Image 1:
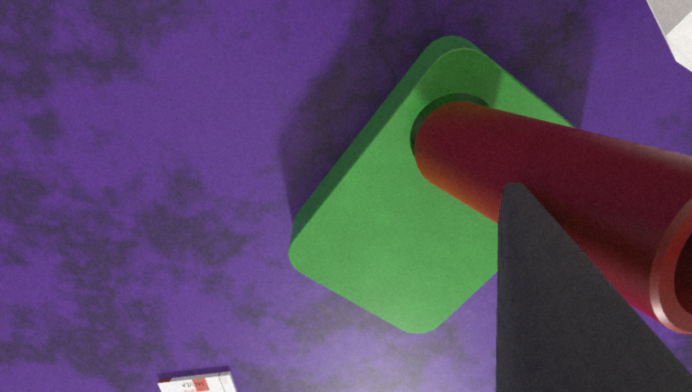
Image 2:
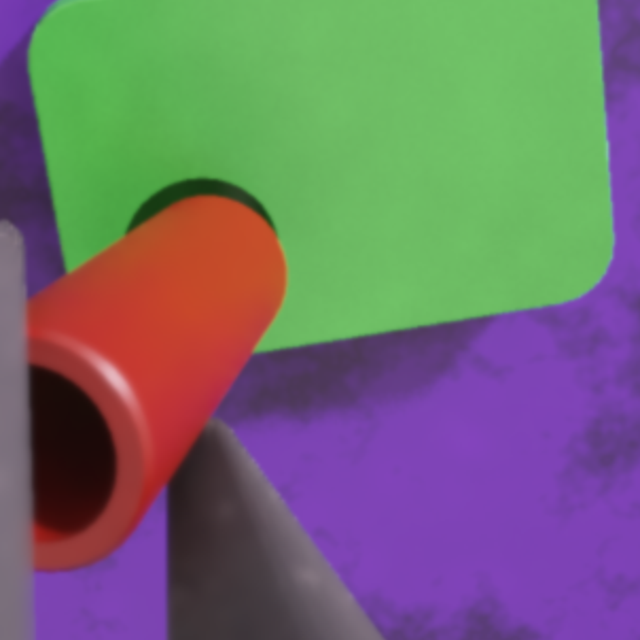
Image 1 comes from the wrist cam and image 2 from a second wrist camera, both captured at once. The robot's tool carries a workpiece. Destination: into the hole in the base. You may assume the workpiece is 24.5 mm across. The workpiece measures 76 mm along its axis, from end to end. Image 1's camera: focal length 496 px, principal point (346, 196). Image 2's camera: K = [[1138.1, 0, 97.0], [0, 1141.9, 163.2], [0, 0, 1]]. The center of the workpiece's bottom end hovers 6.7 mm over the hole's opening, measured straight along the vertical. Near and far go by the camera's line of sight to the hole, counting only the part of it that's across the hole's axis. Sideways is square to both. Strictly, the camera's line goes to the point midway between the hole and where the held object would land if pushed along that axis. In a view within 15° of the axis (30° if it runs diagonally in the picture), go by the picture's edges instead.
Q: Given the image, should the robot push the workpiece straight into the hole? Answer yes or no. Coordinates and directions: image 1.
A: No. Tilt the workpiece's back end 20° left, pivoting on its tip. Move the workpiece 1.0 mm right and 0.6 mm to the far side. Then guide it straight in.
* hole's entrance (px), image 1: (454, 136)
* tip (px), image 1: (454, 145)
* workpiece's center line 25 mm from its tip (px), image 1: (507, 167)
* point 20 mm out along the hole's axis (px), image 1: (469, 165)
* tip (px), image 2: (210, 273)
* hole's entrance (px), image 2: (200, 254)
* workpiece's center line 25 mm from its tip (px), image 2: (168, 314)
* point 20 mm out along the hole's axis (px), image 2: (213, 296)
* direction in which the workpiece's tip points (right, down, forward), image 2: [0.32, -0.13, 0.94]
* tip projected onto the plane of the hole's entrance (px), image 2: (205, 259)
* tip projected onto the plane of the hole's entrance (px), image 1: (450, 136)
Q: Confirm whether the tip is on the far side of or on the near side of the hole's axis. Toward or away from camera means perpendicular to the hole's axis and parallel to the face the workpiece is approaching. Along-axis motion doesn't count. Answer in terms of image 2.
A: far side
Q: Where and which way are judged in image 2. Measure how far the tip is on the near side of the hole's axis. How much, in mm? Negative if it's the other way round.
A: -1.1
